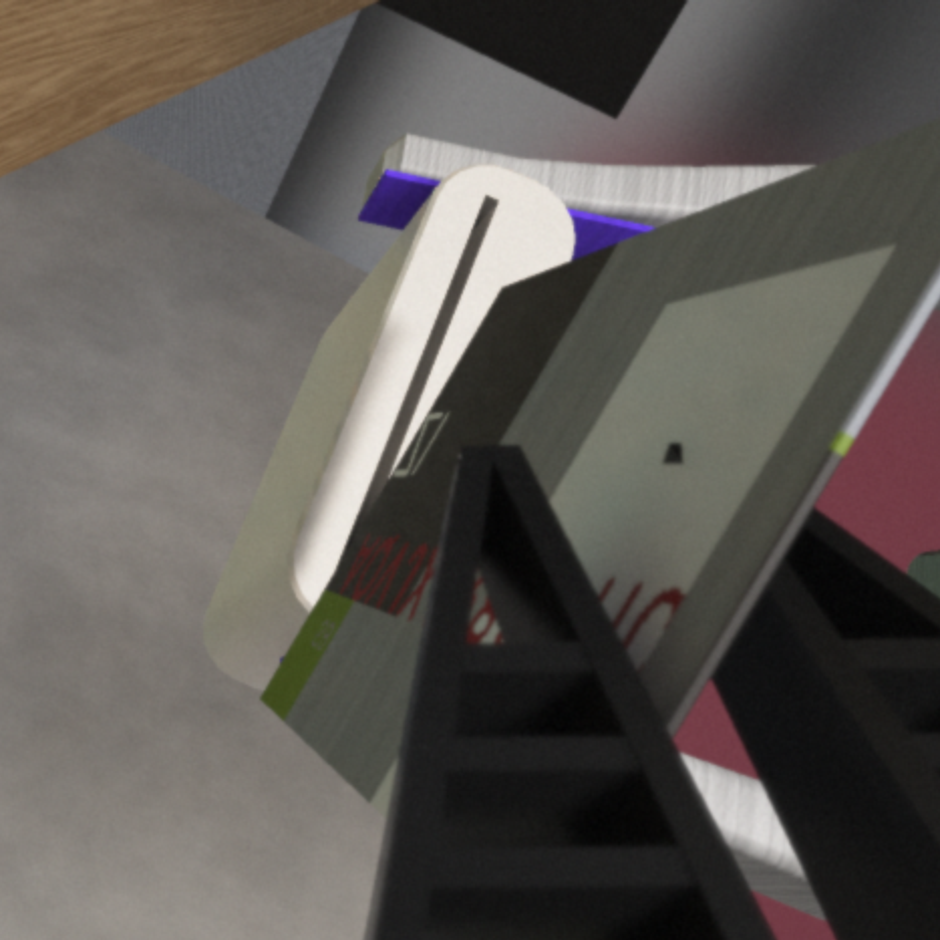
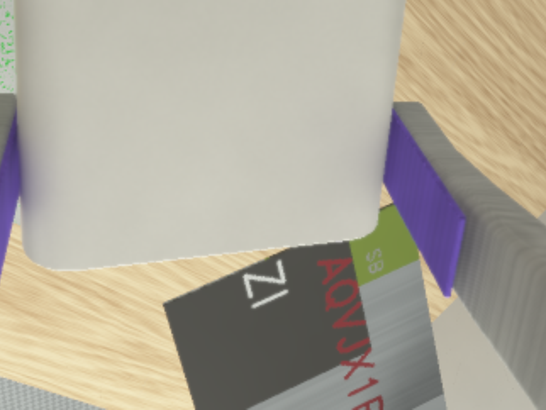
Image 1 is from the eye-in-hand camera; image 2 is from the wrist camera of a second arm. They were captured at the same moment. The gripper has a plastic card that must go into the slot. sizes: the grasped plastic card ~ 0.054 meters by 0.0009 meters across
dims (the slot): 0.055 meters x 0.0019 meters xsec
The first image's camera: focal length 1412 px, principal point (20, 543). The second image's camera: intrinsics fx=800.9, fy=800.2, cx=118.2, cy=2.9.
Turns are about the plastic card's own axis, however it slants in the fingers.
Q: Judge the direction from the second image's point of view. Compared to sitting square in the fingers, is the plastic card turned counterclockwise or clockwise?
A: Counterclockwise
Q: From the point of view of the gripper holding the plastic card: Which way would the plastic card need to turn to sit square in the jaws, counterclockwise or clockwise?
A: Counterclockwise
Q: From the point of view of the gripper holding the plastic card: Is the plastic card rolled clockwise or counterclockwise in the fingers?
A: Clockwise
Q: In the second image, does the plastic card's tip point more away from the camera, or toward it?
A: Toward
